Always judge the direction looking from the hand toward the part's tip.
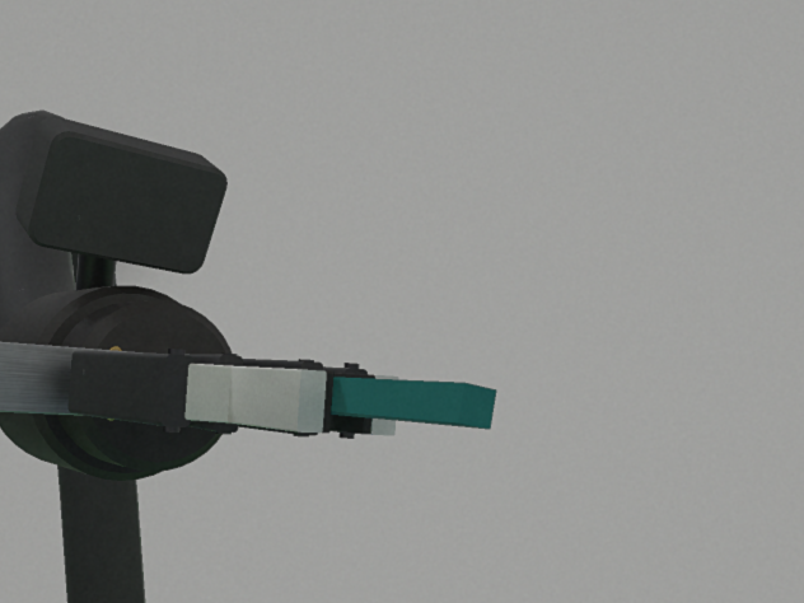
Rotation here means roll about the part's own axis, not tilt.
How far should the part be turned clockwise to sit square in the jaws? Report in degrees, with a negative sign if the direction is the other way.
7.3
